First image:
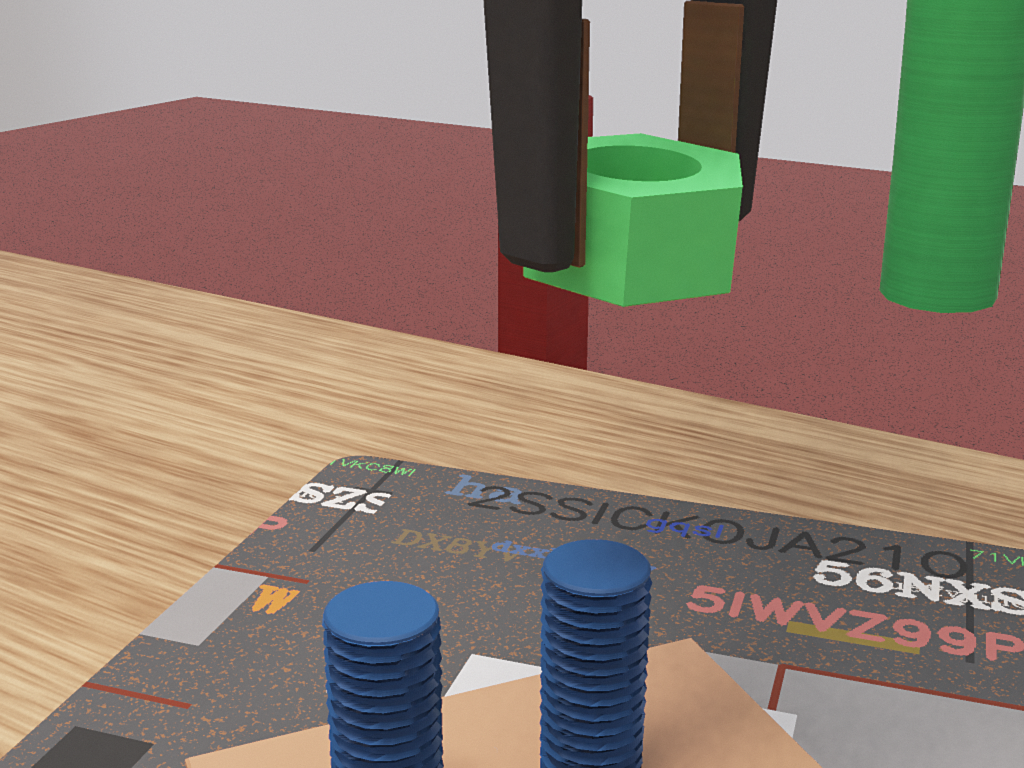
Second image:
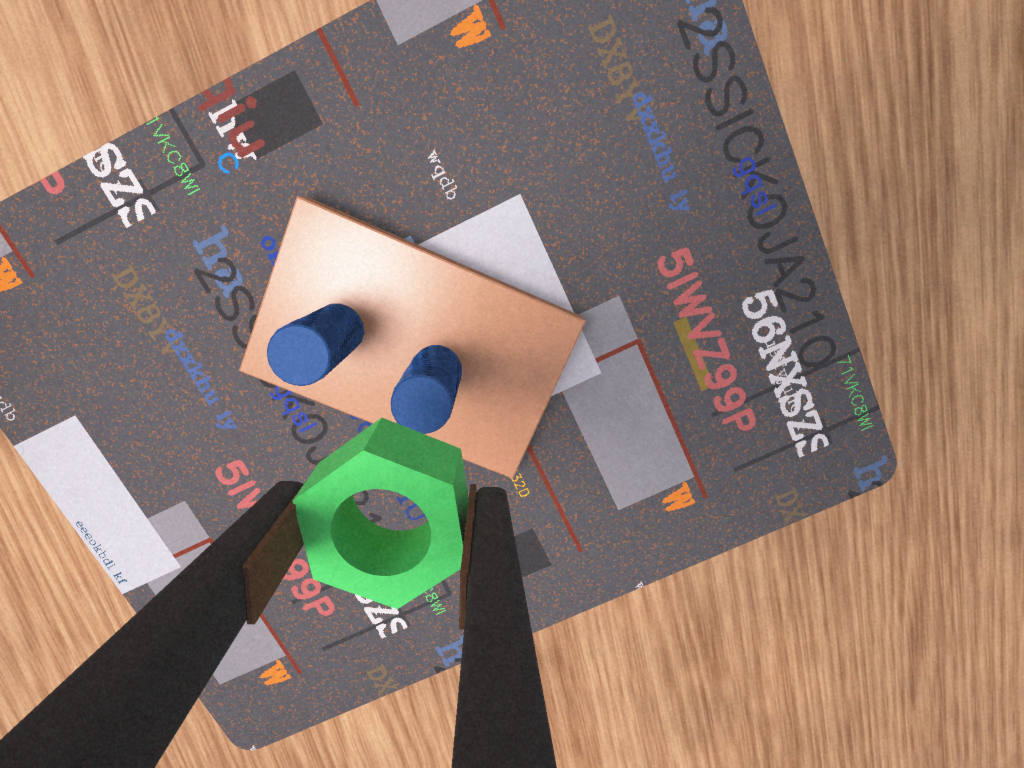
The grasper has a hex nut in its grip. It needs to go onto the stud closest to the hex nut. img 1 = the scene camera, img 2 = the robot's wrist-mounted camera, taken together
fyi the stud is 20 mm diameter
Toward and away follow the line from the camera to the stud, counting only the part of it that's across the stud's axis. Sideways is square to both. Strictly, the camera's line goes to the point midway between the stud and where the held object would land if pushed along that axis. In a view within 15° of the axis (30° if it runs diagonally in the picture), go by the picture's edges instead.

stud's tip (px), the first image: (596, 563)
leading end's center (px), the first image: (628, 265)
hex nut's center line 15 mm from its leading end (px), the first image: (635, 175)
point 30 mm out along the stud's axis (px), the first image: (601, 407)
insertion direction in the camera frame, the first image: [0.00, 0.93, 0.36]
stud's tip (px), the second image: (421, 405)
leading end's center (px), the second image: (397, 491)
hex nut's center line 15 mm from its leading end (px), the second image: (383, 528)
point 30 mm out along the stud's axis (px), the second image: (407, 438)
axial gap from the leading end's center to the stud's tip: 55.4 mm
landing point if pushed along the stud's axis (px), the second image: (425, 416)
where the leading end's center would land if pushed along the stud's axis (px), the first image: (617, 568)

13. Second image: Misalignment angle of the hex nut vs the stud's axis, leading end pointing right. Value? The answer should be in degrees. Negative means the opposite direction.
0

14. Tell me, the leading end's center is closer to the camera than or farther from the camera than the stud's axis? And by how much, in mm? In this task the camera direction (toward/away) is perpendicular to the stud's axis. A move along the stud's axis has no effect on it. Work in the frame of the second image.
farther, 3.0 mm

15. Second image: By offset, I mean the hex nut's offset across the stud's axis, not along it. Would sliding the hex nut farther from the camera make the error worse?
Yes

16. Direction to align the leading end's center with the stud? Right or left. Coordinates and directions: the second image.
left

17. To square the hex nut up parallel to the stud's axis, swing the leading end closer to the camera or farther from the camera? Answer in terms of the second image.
farther

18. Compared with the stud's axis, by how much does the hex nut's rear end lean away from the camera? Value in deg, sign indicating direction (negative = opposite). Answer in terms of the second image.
5
